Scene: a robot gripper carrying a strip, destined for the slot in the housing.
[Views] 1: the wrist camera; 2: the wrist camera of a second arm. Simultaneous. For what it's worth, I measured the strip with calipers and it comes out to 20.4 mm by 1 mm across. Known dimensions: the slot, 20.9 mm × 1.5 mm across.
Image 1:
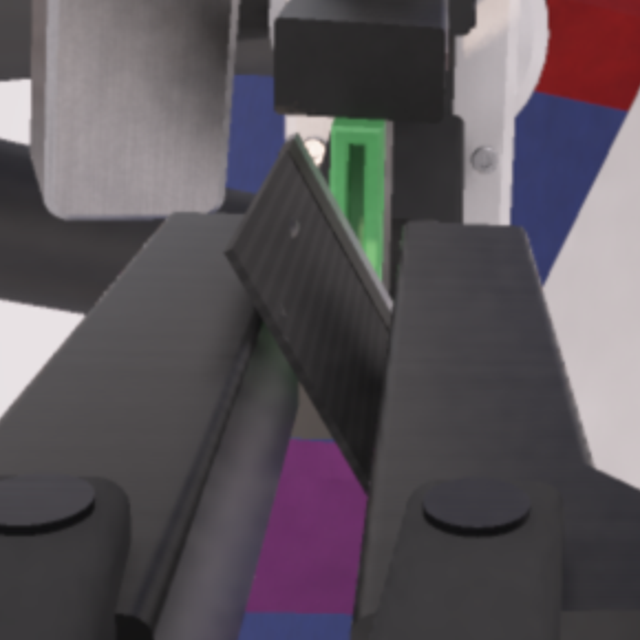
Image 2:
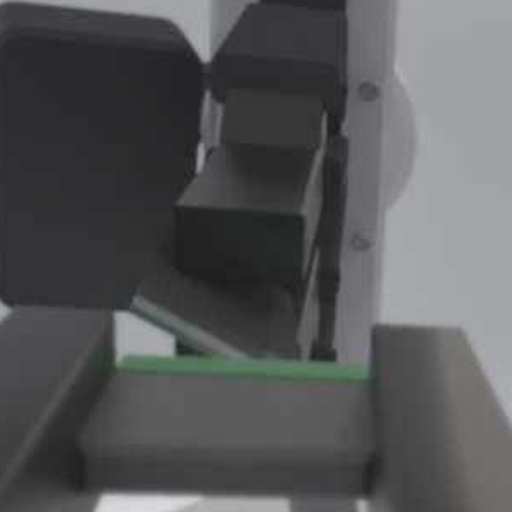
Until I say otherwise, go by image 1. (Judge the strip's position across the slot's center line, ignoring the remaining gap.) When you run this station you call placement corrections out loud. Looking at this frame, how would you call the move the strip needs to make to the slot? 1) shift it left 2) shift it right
2

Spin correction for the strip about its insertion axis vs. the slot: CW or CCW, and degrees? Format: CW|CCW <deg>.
CW 29

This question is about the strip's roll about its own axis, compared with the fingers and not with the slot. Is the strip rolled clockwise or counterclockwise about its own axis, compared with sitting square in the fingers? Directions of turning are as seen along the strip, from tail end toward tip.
counterclockwise

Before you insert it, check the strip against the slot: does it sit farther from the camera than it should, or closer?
Closer

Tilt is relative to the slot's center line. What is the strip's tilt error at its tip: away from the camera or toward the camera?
The tip is off by 3° away from the camera.

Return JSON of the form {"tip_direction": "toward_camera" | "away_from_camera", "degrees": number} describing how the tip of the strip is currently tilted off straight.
{"tip_direction": "away_from_camera", "degrees": 3}
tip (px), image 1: (348, 233)
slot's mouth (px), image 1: (354, 251)
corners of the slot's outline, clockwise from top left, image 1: (348, 144), (364, 145), (361, 353), (345, 353)
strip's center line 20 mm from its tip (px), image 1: (336, 287)
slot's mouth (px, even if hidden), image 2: (247, 379)
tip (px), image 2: (218, 356)
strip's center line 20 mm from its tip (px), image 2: (224, 308)
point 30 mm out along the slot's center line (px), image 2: (264, 300)
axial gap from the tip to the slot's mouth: 6.7 mm
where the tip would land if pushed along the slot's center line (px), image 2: (211, 376)
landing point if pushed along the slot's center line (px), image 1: (353, 215)
